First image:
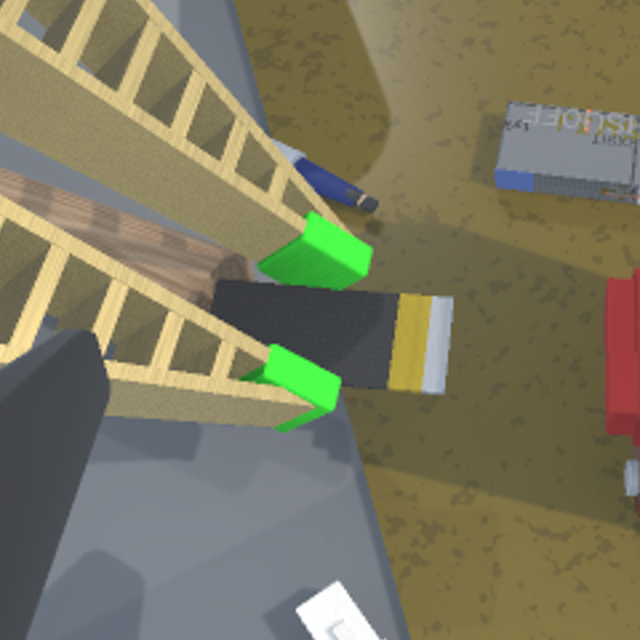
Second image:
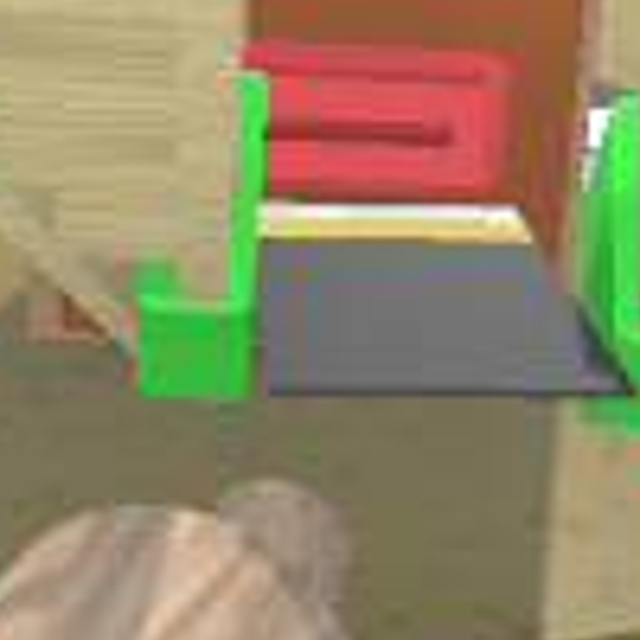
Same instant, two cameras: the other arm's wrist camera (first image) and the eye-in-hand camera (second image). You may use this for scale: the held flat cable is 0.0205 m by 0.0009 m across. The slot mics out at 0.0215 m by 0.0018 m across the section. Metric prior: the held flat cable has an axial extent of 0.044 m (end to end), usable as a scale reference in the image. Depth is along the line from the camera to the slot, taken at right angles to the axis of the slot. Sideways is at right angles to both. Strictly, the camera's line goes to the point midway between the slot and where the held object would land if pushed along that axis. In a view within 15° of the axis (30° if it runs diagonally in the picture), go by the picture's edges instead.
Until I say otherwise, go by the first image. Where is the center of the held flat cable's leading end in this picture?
[449, 345]

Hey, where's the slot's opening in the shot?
[606, 354]

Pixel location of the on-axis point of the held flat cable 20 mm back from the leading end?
[338, 336]

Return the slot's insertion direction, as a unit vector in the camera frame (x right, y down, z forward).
[1.00, 0.03, 0.01]

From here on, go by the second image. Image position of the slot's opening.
[326, 133]

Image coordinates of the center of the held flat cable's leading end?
[373, 210]

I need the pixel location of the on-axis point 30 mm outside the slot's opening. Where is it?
[371, 240]

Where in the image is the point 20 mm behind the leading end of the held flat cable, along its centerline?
[405, 281]

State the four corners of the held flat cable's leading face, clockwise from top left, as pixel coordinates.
[233, 202], [512, 206], [511, 218], [232, 214]

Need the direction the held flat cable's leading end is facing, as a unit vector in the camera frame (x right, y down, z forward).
[-0.08, -0.22, 0.97]

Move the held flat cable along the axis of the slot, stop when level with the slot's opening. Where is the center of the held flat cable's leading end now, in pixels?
[329, 111]

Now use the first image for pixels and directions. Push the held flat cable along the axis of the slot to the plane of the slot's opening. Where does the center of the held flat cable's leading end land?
[607, 349]

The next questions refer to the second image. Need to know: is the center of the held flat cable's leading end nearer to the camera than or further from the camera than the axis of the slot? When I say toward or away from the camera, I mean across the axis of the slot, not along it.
Nearer

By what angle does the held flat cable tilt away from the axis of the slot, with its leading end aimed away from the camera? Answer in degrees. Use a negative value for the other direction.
3.8

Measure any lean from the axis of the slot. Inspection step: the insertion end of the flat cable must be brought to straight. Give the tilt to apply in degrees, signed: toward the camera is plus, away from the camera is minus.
3.8°

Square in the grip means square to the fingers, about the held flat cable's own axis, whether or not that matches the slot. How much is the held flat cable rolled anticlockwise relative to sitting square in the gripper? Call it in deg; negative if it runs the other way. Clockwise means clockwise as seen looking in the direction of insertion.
2.1

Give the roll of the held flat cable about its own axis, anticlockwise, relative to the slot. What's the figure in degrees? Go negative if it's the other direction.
1.7

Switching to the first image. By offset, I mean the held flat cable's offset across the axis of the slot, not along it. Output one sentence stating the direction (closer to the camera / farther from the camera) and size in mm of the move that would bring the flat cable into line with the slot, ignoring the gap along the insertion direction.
Move it 1.7 mm farther from the camera.

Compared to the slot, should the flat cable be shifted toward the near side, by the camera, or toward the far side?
Toward the far side, 1.7 mm.

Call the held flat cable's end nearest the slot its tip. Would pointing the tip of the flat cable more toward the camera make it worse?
No

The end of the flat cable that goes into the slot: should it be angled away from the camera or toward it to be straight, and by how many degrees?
Toward the camera, 2.2°
